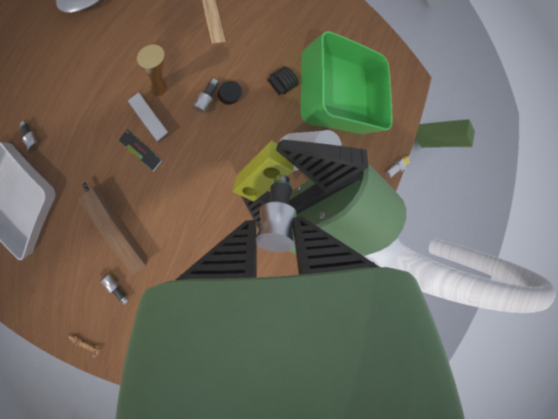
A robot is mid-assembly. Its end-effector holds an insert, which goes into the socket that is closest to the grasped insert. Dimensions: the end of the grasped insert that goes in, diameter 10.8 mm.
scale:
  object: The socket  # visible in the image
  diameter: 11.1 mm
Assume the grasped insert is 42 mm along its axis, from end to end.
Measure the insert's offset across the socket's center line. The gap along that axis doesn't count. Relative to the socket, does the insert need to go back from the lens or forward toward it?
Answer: Back from the lens, 3.6 mm.

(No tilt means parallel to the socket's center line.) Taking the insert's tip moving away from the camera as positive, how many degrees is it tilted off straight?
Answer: 4°

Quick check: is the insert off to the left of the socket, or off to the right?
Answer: It's off to the right.

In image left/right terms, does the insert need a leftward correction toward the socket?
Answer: Yes

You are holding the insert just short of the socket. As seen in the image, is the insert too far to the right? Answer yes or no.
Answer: Yes
